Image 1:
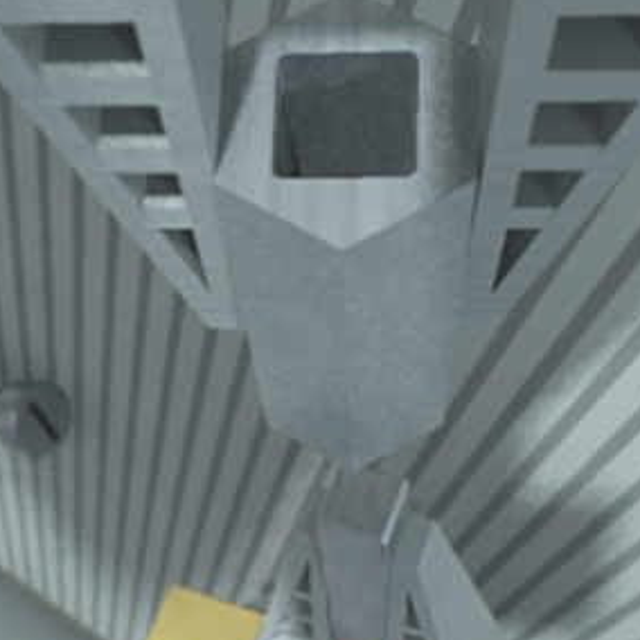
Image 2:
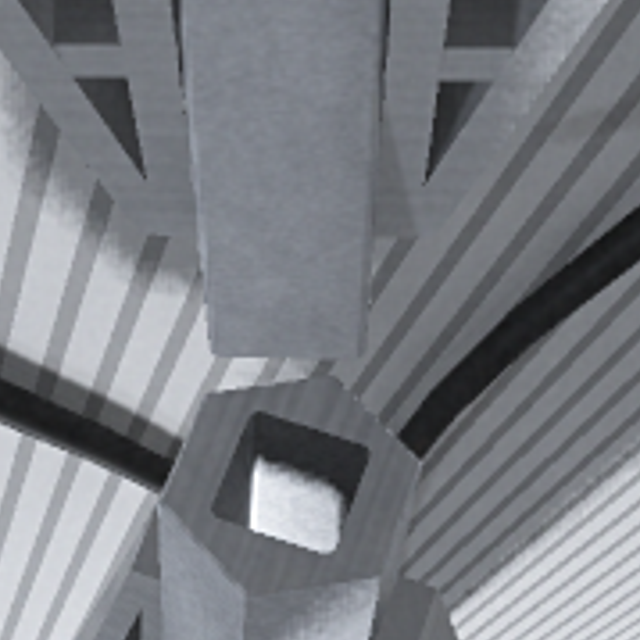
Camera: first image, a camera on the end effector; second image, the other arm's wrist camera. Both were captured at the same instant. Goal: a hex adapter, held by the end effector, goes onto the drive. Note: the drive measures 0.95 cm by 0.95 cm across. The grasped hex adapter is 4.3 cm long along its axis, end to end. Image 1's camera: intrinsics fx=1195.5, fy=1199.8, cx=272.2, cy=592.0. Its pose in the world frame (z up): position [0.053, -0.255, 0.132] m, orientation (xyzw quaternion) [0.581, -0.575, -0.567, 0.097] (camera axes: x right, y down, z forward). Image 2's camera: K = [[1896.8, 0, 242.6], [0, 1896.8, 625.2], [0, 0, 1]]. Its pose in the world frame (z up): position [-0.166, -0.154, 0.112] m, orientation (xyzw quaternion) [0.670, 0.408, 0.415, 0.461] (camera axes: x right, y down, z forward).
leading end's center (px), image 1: (355, 378)
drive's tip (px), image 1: (362, 499)
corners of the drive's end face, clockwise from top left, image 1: (343, 462), (403, 480), (382, 537), (321, 518)
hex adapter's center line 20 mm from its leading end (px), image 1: (352, 280)
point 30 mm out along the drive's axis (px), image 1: (355, 373)
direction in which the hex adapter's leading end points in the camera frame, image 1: [0.08, 0.25, 0.96]
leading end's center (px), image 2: (291, 481)
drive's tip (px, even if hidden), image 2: (289, 293)
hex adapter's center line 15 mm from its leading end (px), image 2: (283, 567)
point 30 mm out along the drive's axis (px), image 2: (291, 485)
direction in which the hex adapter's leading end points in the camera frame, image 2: [0.02, -0.41, -0.91]
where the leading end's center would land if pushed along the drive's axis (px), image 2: (288, 294)
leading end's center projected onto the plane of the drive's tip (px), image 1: (362, 499)
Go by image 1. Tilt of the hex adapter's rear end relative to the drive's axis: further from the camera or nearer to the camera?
nearer
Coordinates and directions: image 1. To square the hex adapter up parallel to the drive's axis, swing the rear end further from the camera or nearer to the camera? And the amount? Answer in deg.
6° further
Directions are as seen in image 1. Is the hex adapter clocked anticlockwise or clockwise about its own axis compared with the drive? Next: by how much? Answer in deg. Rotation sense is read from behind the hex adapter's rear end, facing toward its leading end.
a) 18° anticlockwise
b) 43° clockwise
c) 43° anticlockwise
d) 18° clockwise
a
